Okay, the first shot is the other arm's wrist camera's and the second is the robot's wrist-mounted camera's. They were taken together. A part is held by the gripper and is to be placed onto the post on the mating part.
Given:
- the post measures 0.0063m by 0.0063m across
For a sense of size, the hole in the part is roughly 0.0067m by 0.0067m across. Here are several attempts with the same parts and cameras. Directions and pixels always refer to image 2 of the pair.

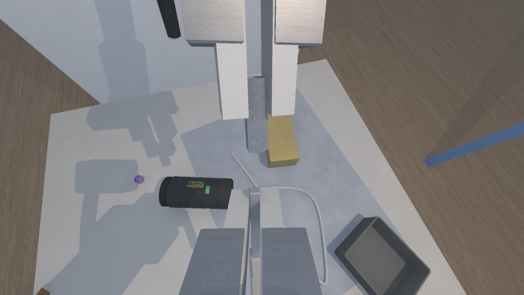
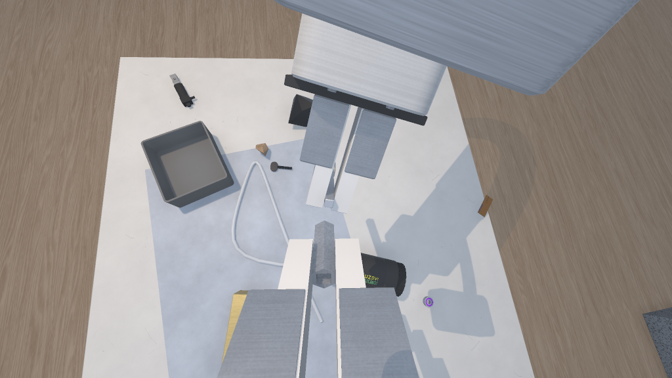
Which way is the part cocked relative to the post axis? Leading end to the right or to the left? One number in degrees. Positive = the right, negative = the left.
-1

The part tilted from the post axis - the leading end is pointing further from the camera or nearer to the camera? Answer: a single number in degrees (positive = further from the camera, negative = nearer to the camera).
0

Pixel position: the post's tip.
(329, 203)

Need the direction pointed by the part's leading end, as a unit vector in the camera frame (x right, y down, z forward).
[-0.04, -0.46, 0.89]

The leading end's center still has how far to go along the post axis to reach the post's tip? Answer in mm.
26.3 mm

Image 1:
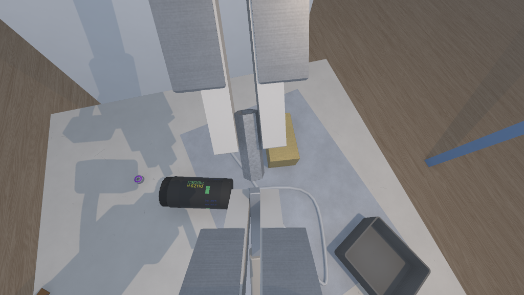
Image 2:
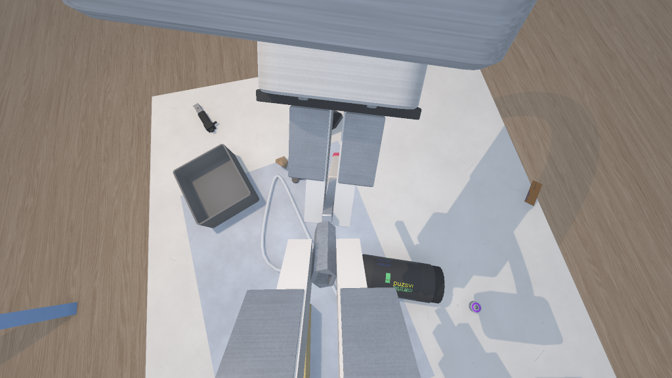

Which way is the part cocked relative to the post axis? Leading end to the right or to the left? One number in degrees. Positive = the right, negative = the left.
-5

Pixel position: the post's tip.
(326, 219)

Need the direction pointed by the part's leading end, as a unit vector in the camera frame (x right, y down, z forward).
[-0.03, -0.46, 0.89]

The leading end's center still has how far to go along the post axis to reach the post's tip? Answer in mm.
10.2 mm

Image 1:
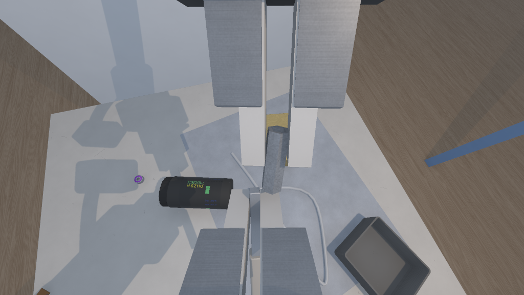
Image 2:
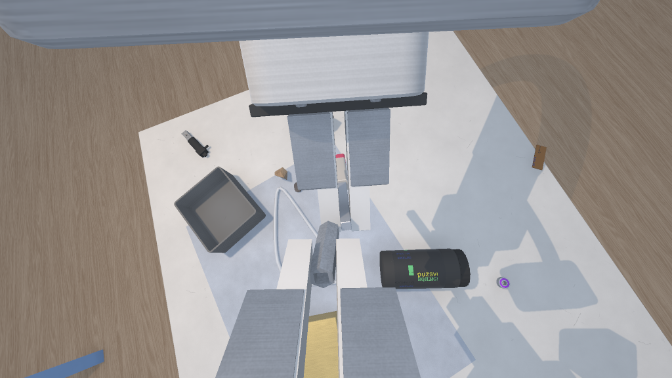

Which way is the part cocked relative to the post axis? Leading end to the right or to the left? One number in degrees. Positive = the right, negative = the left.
5

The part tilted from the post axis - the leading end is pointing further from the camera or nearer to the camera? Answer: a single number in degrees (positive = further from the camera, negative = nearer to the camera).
1

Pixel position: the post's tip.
(346, 226)

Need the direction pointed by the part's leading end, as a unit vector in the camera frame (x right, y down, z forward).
[0.06, -0.44, 0.89]

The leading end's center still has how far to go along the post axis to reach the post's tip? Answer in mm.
0.7 mm

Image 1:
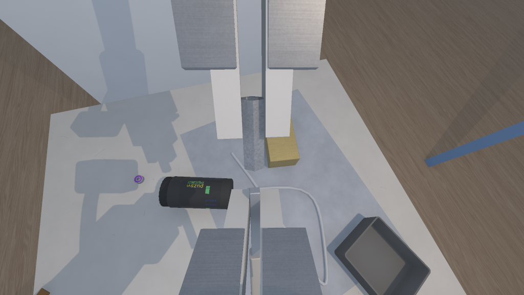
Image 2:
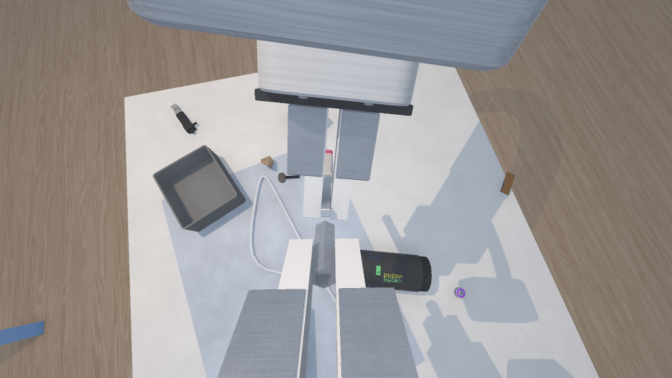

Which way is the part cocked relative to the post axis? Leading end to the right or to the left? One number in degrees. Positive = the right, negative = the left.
0

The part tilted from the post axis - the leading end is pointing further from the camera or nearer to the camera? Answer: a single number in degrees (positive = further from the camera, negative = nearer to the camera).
0

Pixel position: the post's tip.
(325, 213)

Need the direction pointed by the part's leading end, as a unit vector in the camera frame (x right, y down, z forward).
[-0.03, -0.46, 0.89]

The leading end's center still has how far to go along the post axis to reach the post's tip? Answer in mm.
16.7 mm

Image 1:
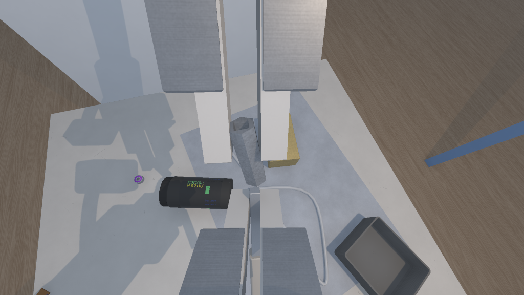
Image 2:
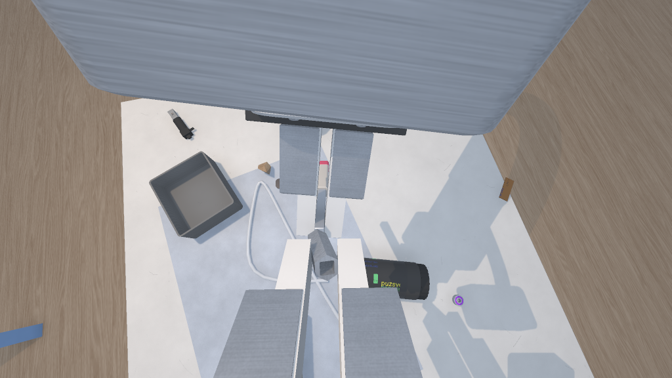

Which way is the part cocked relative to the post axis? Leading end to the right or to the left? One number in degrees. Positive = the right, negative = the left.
-9

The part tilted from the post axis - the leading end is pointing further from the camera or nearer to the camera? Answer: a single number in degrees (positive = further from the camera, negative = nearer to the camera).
19

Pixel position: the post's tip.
(319, 232)

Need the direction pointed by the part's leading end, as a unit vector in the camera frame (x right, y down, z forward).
[-0.21, -0.15, 0.97]

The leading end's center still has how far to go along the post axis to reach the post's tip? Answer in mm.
10.4 mm
